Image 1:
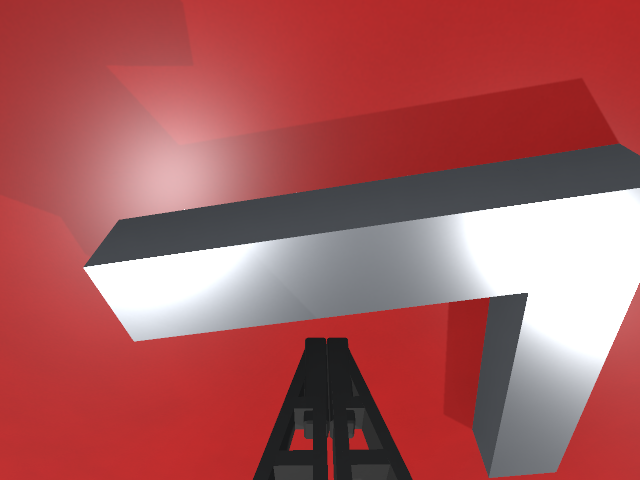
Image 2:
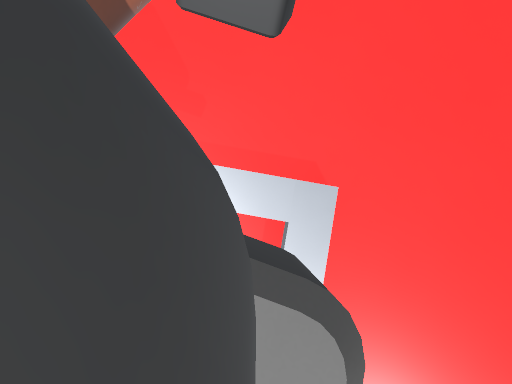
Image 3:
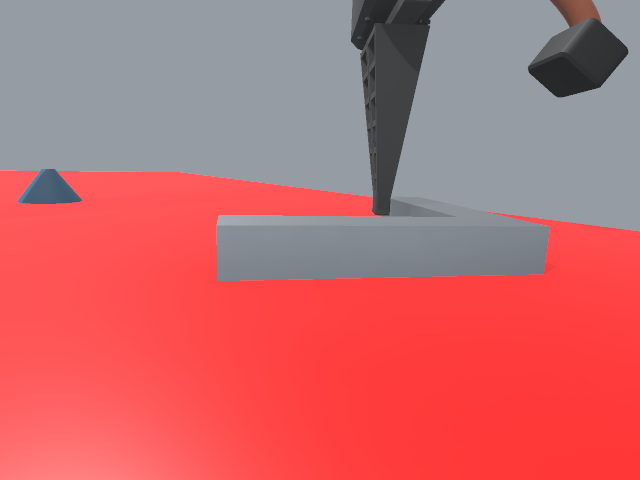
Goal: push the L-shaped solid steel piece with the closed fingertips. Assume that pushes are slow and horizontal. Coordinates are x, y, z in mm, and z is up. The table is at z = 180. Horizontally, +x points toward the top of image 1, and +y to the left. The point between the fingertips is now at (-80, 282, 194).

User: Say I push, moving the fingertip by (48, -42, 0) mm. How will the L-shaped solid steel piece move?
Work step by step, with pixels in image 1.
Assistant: The push goes from (326, 345) to (513, 206).
In image 1, it goes mostly right.
The center of mass is at (451, 314). Projected to the push's height, it's at (456, 325).
The push's line passes above the center of mass.
Pushing right, above the center of mass, turns it clockwise.
Answer: It slides, and turns clockwise by about 20° (seen from above).
